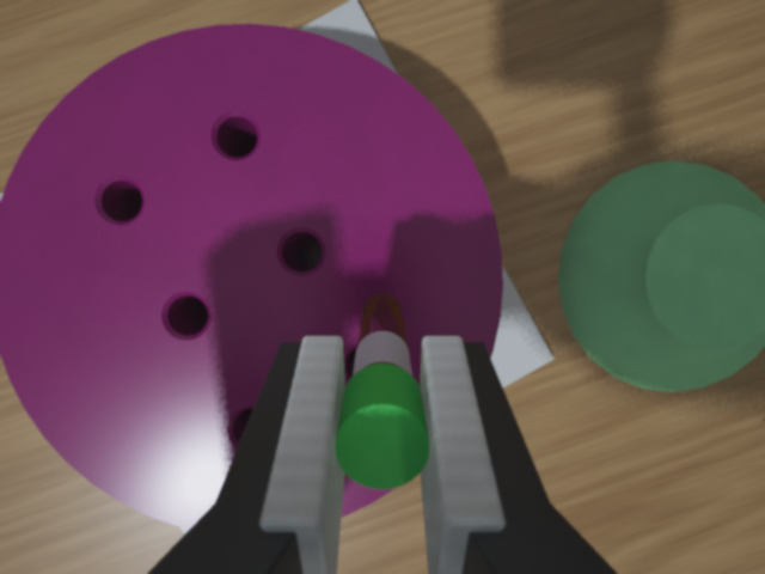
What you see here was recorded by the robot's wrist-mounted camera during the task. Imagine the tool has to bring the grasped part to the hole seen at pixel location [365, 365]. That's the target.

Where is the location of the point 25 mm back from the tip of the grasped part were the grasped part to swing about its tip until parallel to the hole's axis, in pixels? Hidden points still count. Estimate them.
(385, 321)

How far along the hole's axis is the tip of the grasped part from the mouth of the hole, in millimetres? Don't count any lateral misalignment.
Hard to tell from nearly end-on: roughly 1 to 14 mm. A look from the side would settle it.

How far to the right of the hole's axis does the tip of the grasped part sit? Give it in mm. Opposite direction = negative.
4.4

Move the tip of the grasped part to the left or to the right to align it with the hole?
left

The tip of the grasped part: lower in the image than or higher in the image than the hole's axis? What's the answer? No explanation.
higher

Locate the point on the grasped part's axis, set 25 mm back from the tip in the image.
(382, 346)

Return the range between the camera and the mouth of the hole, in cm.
12.6 cm

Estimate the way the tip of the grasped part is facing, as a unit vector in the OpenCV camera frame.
[0.00, -0.23, 0.97]

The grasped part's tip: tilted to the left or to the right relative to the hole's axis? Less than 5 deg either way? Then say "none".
none

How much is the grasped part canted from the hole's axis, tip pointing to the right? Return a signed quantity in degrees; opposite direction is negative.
1

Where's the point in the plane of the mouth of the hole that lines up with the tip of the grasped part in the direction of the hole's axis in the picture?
(382, 311)

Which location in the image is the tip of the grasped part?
(382, 312)

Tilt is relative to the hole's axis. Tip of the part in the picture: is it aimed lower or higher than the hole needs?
higher

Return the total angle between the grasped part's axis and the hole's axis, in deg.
12 deg
